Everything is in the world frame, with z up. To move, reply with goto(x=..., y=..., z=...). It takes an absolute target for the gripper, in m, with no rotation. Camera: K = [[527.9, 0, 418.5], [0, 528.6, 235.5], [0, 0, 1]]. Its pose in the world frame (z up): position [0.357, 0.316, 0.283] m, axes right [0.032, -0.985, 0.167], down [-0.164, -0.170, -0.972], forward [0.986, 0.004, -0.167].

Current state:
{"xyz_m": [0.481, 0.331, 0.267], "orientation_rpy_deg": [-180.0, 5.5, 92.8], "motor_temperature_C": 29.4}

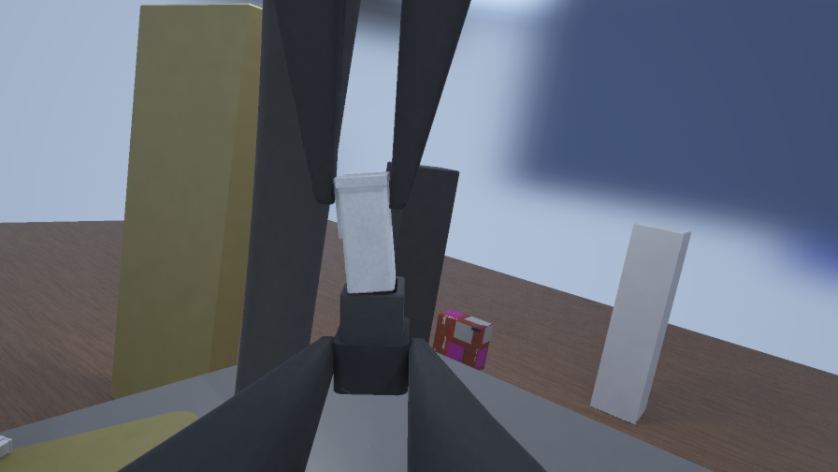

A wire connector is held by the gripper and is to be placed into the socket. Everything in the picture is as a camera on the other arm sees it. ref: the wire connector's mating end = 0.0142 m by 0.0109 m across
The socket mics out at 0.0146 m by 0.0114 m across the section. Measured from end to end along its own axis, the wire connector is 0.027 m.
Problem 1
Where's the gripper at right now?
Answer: [0.481, 0.331, 0.267]
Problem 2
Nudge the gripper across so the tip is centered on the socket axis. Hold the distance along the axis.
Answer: goto(x=0.484, y=0.331, z=0.267)
